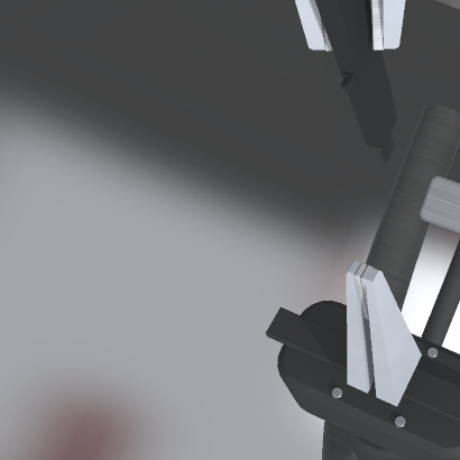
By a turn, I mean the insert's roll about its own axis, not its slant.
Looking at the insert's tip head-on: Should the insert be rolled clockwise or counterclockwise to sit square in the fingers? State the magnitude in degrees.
24° clockwise
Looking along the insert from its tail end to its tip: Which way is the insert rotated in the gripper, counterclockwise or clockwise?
Clockwise
